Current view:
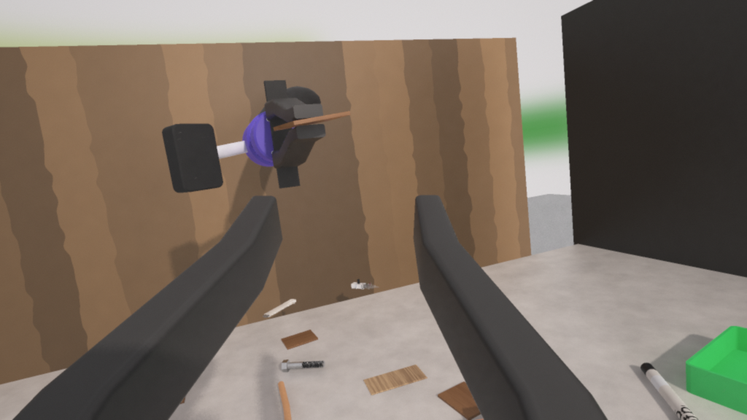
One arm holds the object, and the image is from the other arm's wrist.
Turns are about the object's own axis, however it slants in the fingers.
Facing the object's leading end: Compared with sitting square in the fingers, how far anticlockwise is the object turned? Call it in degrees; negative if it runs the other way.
+7

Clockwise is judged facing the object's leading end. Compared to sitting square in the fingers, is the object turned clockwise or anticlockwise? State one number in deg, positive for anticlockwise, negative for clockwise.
+7

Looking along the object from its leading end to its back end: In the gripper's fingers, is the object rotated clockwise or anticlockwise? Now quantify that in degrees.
Anticlockwise, 7°
